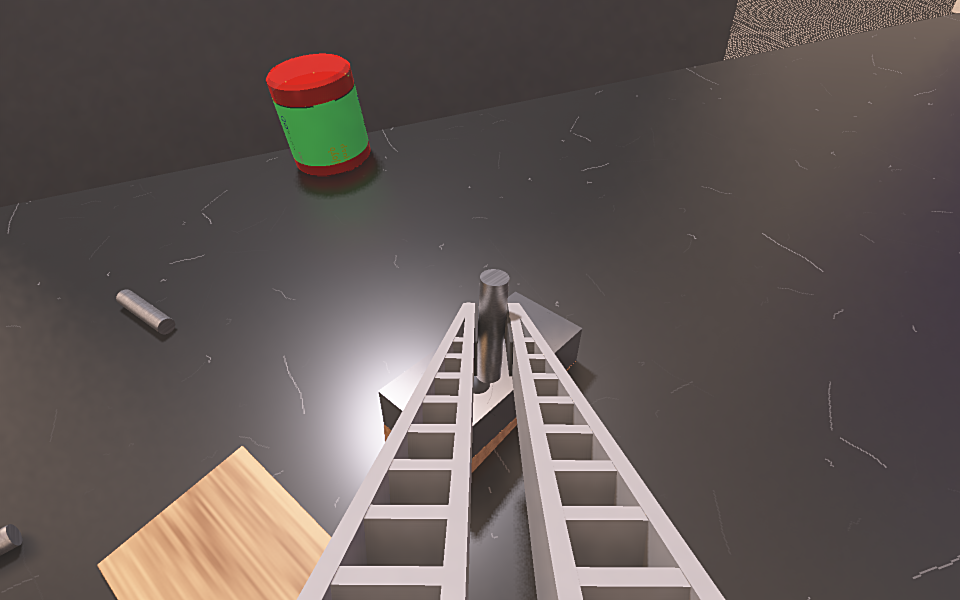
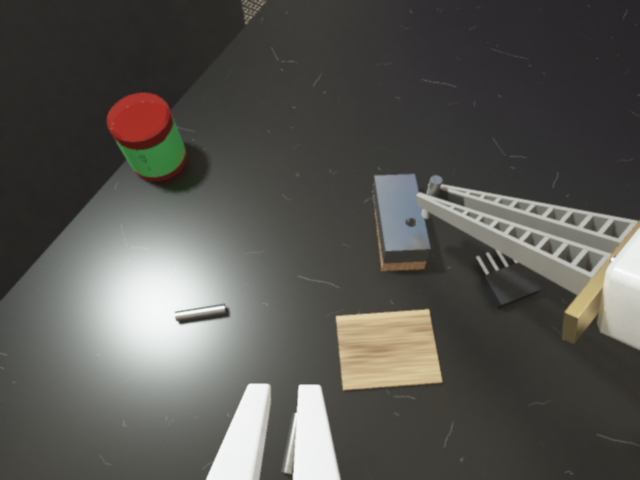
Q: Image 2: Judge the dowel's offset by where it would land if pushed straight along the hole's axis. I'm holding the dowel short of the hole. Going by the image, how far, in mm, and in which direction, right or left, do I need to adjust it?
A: 9 mm, left
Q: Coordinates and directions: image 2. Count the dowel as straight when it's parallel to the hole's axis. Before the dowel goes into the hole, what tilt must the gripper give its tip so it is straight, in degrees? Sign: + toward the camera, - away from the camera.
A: -1.9°
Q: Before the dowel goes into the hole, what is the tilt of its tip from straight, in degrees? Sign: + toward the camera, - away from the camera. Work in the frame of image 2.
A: +1.9°
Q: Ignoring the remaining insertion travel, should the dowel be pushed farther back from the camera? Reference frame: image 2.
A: Yes.
